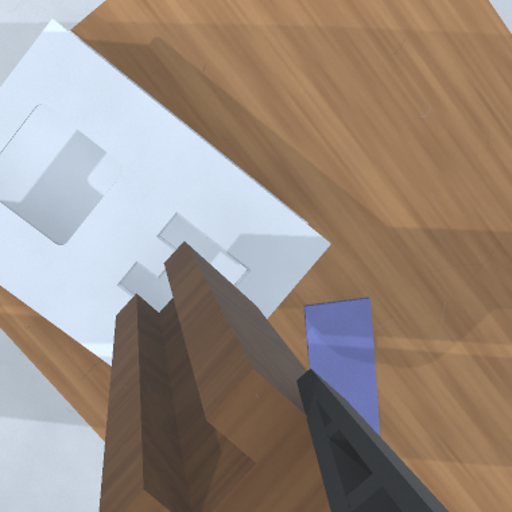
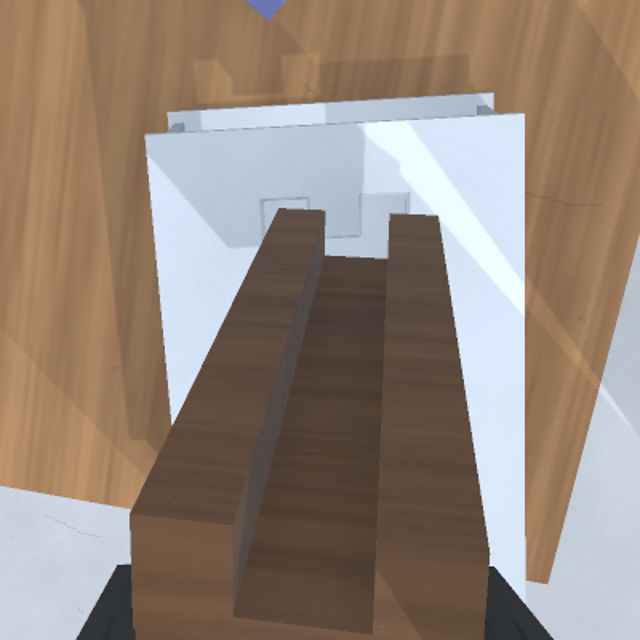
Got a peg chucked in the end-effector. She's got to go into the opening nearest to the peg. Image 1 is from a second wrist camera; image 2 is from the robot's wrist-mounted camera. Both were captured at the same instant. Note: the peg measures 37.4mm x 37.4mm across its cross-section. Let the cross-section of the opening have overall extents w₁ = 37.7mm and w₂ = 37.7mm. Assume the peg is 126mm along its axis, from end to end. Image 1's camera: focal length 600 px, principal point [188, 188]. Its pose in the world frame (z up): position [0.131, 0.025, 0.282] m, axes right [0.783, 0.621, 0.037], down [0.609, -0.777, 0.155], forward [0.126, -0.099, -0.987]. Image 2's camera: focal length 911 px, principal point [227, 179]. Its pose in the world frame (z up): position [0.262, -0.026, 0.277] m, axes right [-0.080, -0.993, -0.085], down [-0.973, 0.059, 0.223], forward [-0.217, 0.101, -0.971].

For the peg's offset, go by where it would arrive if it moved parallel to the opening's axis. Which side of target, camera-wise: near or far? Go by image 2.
Near.
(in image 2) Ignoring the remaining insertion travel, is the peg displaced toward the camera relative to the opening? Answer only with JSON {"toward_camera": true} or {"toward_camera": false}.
{"toward_camera": true}
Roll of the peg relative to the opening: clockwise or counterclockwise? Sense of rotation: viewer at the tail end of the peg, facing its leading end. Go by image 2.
Clockwise
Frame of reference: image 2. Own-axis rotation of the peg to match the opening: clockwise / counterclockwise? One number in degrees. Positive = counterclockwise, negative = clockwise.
4
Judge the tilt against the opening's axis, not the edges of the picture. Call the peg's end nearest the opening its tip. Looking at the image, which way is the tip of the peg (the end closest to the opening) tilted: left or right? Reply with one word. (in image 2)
right
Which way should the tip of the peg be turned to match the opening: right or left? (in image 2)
Left
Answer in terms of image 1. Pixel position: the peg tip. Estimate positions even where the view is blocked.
[187, 310]
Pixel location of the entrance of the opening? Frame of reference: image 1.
[184, 277]
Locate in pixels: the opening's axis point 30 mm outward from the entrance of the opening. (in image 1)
[186, 302]
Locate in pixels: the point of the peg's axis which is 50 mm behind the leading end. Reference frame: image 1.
[203, 359]
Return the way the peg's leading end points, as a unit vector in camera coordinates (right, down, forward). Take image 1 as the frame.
[-0.10, -0.08, 0.99]
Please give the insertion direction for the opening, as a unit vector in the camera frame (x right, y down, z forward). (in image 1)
[-0.04, -0.16, 0.99]
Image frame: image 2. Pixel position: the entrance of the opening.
[337, 266]
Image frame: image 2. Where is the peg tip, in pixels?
[354, 286]
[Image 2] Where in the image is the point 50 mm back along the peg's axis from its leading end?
[342, 377]
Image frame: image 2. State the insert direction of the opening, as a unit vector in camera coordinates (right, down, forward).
[0.09, -0.22, 0.97]
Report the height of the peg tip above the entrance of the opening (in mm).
25.6 mm
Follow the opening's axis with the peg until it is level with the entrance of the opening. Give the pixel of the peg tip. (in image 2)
[350, 254]
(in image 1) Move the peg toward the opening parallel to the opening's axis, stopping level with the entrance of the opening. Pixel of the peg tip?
[185, 288]
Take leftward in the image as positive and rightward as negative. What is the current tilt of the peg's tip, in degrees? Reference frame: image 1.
4°
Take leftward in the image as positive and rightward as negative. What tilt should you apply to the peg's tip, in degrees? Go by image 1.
-4°
